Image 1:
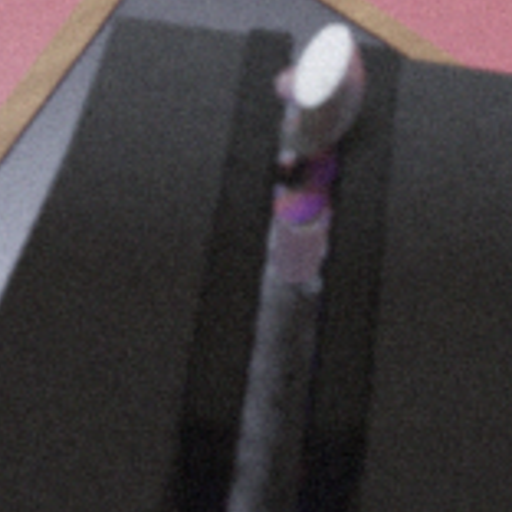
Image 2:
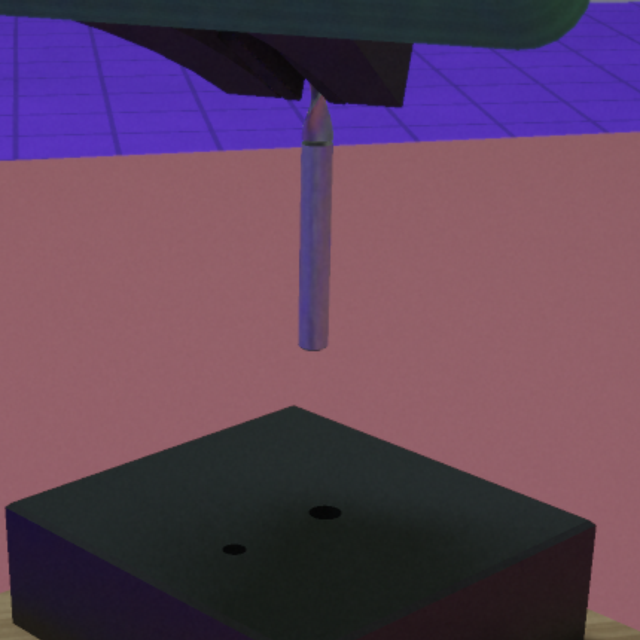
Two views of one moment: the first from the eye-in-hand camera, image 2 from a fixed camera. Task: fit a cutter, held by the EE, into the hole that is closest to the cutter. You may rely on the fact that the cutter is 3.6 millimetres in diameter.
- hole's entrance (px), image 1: [307, 271]
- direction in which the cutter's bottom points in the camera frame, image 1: [-0.13, 0.18, 0.98]
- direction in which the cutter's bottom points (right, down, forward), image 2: [0.00, 0.89, 0.46]
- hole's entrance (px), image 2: [325, 512]
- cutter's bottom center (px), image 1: [296, 261]
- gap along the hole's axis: 2.28 cm
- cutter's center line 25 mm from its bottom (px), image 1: [304, 202]
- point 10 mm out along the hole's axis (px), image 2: [327, 439]

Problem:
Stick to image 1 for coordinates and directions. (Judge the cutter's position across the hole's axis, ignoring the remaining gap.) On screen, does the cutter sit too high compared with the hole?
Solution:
No

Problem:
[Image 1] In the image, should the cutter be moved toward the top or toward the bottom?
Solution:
Top

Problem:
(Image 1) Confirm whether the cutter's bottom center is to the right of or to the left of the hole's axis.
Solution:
left
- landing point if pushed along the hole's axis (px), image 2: [309, 519]
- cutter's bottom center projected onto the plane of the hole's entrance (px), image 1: [291, 298]
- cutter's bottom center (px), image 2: [313, 347]
